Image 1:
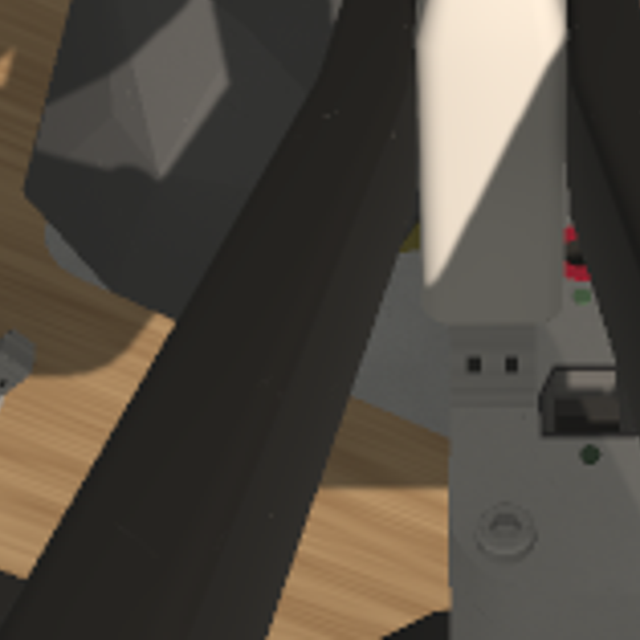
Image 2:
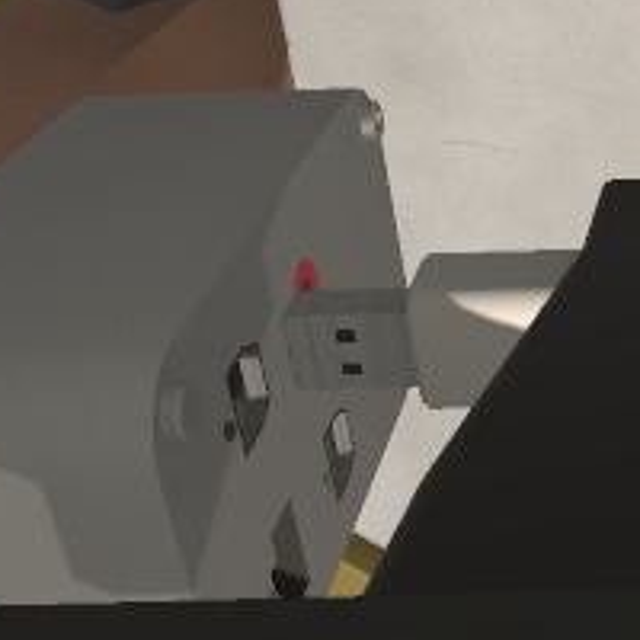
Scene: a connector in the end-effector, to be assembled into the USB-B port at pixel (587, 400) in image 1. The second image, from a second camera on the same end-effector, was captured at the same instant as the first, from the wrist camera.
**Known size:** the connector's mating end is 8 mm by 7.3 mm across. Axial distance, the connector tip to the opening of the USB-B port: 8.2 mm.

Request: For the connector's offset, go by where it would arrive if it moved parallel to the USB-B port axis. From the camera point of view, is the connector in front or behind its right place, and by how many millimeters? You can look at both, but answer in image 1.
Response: In front, 5.1 mm
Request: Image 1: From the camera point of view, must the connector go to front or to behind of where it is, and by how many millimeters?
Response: To behind, 5.1 mm
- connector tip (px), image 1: (493, 379)
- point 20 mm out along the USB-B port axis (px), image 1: (591, 249)
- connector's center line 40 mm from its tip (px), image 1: (491, 40)
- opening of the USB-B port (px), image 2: (250, 393)
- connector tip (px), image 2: (299, 334)
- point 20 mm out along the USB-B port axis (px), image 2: (446, 387)
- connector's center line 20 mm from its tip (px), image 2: (508, 328)
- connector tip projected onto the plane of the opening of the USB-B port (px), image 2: (213, 337)
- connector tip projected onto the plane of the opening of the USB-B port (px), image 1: (493, 440)
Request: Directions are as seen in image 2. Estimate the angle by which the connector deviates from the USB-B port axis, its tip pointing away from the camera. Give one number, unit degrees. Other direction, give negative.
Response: 0
